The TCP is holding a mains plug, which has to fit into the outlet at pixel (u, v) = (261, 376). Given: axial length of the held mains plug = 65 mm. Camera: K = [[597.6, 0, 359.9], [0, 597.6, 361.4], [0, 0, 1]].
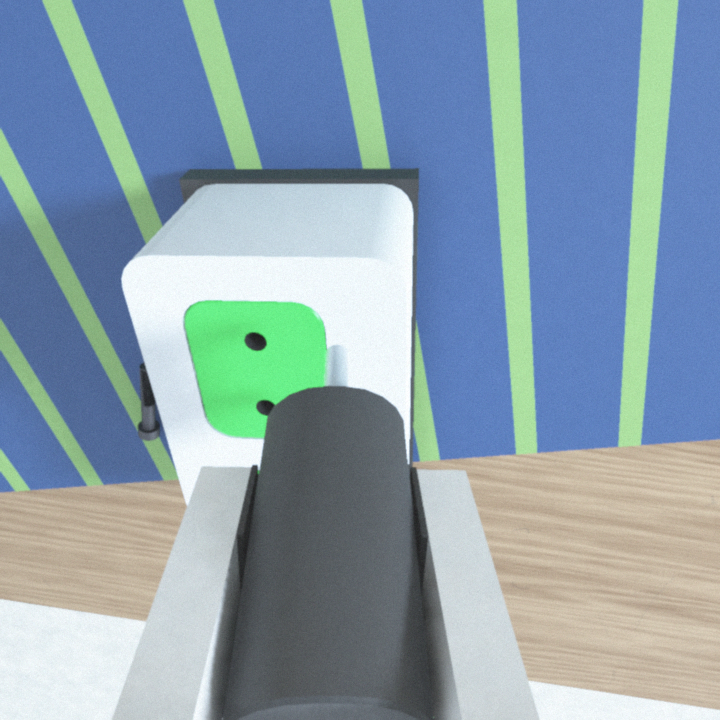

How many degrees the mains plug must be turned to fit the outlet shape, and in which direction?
5° counterclockwise
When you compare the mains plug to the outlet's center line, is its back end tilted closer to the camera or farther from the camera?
Farther
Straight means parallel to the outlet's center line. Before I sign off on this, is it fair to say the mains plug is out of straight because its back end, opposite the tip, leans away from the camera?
Yes
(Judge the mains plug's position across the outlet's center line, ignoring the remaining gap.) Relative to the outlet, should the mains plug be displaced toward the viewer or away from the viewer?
Away from the viewer
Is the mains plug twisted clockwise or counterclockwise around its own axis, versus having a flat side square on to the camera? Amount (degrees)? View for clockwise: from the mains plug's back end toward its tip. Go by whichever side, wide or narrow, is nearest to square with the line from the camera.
0°
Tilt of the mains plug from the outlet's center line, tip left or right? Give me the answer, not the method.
Left
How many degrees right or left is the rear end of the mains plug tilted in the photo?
8° right.
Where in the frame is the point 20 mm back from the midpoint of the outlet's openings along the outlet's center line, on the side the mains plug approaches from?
(238, 434)
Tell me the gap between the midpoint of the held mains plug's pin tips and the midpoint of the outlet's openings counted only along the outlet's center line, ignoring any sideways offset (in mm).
13.8 mm
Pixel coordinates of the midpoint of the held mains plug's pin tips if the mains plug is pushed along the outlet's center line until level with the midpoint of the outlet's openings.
(344, 350)
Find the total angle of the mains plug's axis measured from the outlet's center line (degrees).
8°
